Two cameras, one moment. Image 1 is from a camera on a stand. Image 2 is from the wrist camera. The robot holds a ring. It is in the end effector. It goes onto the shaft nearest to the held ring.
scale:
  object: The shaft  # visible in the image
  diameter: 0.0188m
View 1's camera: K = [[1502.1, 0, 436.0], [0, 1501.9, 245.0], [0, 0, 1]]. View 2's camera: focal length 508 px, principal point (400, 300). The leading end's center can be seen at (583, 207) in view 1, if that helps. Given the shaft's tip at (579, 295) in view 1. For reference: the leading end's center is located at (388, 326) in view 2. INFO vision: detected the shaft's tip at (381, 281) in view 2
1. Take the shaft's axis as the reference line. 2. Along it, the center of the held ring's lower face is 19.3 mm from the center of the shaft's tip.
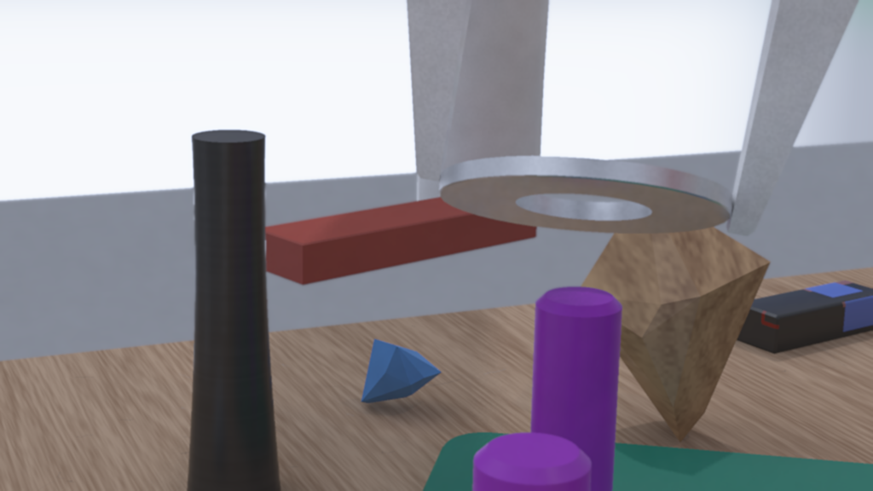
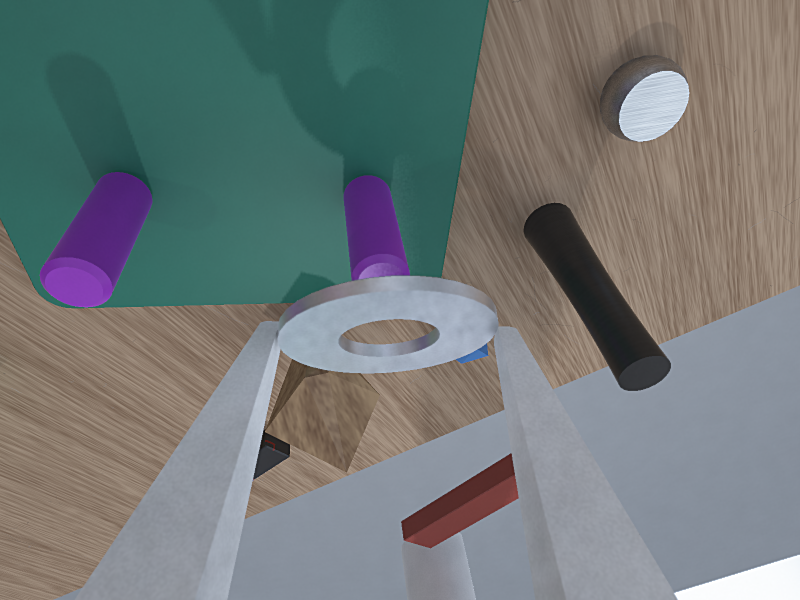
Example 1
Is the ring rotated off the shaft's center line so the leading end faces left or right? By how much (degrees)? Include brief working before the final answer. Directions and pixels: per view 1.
Leading end at (583, 207)
10 mm back along its center line: (587, 161)
If it were straight, that would be at (585, 161)
The difference has a component of 1.6 px right
At about 4.71 px/mm, that's 1.6 / 4.71 = 0.3 mm
Its back end leans asin(0.3 / 10) = 2° that way, so its leading end points left
Answer: left, 2 degrees
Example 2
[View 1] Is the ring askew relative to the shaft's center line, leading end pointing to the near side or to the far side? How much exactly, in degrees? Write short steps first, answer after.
If it were straight, the ring would be seen about 77° from end-on
It's seen about 100° from end-on
Its back end leans 100 - 77 = 23° to the far side, so its leading end points to the near side
Answer: near side, 23 degrees
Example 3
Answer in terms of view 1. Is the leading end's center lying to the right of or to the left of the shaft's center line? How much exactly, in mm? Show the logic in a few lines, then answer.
Leading end at (583, 207), shaft at (579, 295)
Gap along the axis ≈ 19.3 mm
Pushed straight on, it lands at (579, 294)
Its miss has a component of 0.4 px right
Scale that way ≈ 4.64 px/mm
Offset = 0.4 / 4.64 = 0.1 mm
Answer: right, 0.1 mm
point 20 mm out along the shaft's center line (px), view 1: (583, 205)
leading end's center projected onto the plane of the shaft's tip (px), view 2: (381, 284)
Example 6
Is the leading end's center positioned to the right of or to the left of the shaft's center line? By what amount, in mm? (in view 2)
left, 0.2 mm
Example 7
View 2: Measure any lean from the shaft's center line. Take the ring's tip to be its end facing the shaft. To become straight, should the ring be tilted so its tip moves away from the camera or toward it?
It should be tilted so its tip moves away from the camera.
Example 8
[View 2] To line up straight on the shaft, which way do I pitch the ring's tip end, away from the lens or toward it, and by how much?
Away from the lens, 23°
